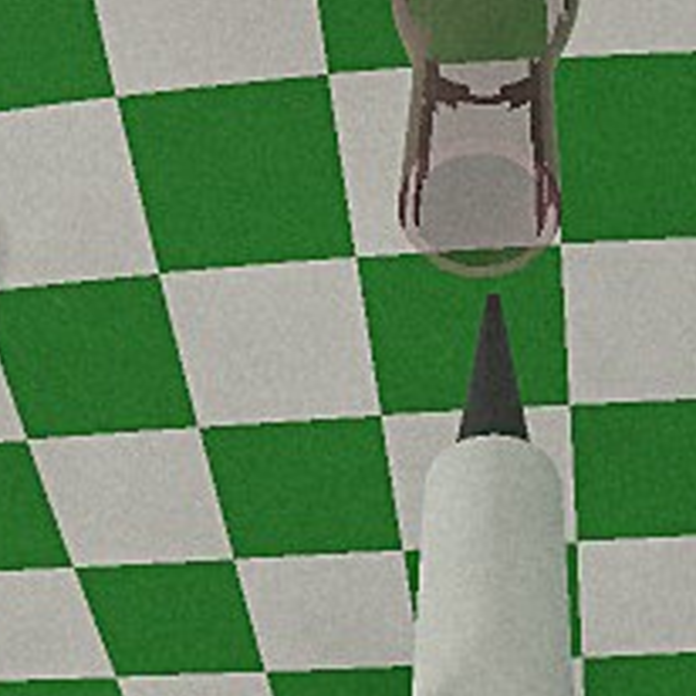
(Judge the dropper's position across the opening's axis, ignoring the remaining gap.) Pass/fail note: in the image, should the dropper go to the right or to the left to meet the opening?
To the left

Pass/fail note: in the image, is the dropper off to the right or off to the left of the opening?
Off to the right

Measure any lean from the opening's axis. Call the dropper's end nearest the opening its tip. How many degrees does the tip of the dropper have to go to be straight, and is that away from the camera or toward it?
4°, toward the camera

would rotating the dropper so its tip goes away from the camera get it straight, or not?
no

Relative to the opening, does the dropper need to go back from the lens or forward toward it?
Forward toward the lens, 4.0 mm.

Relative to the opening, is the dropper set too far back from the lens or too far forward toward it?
Too far back from the lens, 4.0 mm.
